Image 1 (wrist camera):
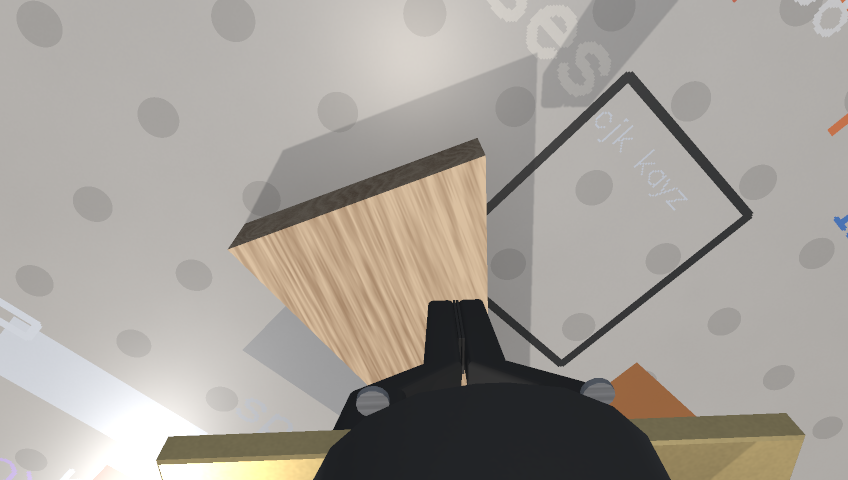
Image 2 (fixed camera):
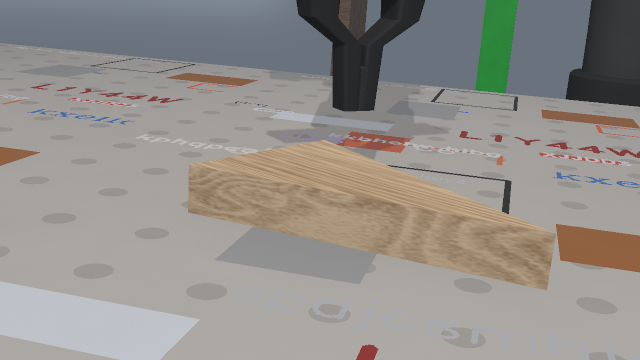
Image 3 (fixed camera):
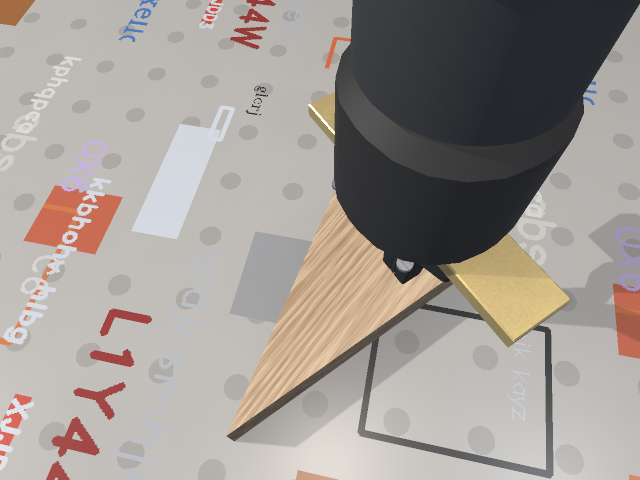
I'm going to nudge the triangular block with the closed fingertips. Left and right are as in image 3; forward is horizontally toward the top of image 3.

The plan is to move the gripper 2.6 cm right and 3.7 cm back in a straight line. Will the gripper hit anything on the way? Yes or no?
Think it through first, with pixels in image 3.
Path of the gripper's tip: (401, 265) to (477, 354)
Height above the table: 4.0 cm to 4.0 cm
Nothing is in the way.
Answer: No
